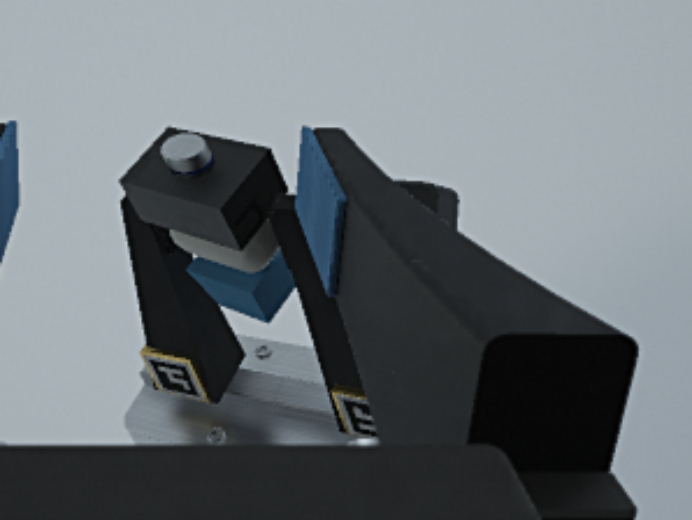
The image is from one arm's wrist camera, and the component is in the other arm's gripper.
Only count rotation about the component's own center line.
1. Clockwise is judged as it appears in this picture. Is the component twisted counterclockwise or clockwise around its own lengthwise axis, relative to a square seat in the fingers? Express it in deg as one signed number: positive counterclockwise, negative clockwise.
-11

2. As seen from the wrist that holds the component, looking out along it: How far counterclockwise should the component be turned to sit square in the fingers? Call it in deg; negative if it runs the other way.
-11

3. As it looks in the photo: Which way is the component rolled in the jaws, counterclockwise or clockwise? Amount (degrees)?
Clockwise, 11 degrees
